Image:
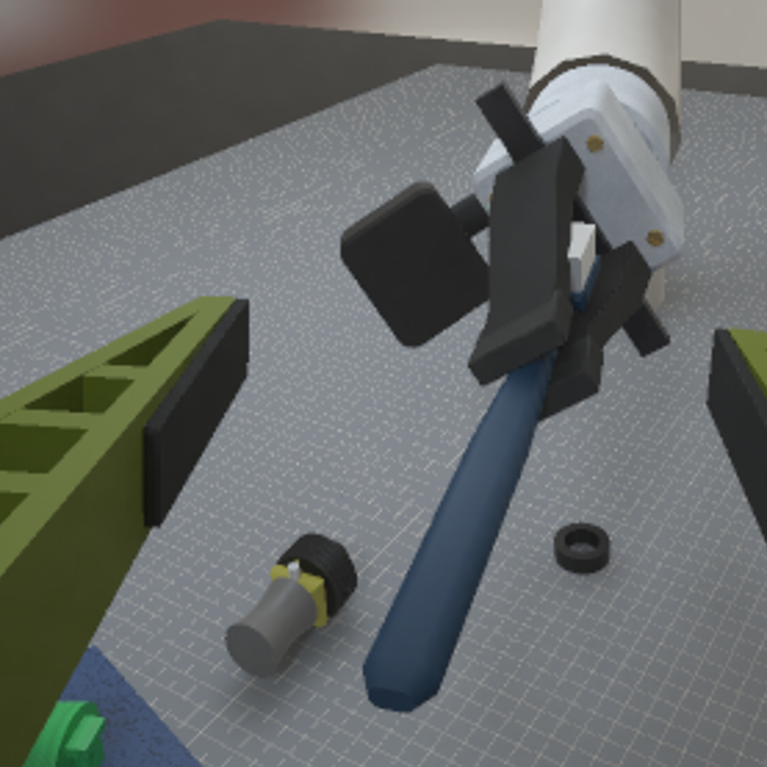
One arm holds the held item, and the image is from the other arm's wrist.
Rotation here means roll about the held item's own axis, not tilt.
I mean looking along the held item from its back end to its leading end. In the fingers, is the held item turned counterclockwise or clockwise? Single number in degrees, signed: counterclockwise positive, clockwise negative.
32

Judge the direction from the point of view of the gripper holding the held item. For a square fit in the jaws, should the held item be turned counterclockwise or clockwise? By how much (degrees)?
32° clockwise
